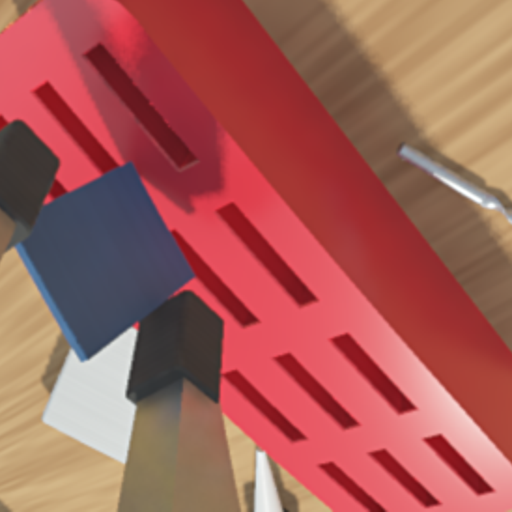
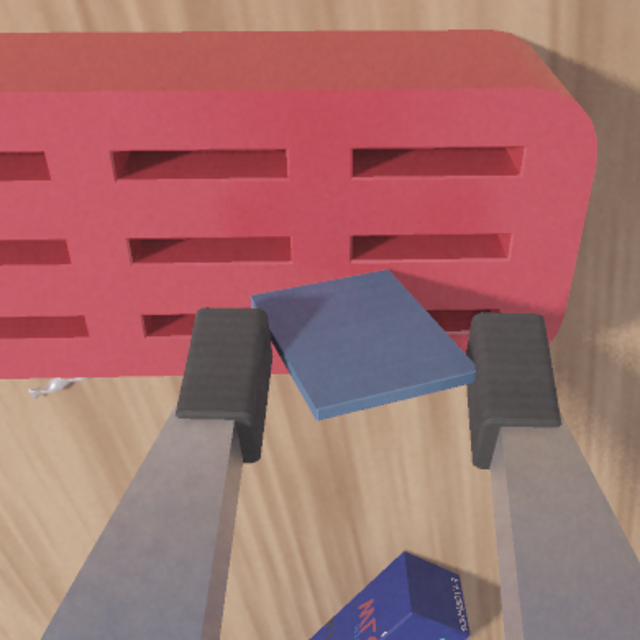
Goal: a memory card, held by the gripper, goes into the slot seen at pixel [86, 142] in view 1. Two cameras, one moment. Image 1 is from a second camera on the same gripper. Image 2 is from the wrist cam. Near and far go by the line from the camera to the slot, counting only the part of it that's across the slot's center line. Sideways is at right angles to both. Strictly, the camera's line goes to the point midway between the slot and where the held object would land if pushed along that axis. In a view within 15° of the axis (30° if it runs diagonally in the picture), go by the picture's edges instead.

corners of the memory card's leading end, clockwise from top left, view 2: [250, 294], [387, 268], [387, 279], [251, 306]
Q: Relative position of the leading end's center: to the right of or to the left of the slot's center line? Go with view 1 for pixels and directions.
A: right
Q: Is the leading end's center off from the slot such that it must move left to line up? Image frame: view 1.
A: yes
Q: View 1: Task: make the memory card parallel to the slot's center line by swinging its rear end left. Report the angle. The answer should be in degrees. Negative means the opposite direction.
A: -18.4
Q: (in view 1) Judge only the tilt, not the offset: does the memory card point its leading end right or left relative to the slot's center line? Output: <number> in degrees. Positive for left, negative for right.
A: -18.4
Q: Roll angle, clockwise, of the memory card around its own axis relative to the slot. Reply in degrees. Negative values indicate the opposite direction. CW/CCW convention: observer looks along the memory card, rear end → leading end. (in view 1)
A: -0.1
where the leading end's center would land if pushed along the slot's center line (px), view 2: [320, 274]
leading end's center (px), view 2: [320, 287]
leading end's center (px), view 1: [159, 220]
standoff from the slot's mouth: 4 mm
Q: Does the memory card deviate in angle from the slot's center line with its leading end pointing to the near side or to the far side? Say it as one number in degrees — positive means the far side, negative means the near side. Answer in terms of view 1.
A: 5.8
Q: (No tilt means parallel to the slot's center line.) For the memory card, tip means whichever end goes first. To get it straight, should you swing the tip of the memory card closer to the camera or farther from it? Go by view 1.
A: closer
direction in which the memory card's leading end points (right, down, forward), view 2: [-0.36, -0.56, 0.75]
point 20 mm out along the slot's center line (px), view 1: [35, 208]
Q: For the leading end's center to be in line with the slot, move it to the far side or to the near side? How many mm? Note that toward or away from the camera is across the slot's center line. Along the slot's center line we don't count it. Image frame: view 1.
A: near side, 2 mm
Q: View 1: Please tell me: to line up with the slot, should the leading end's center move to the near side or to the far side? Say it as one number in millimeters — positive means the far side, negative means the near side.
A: -2
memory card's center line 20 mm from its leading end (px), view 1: [92, 263]
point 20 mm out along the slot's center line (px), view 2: [447, 312]
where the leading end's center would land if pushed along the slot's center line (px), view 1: [167, 207]
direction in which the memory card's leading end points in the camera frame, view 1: [0.41, -0.19, 0.89]
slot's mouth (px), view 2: [431, 248]
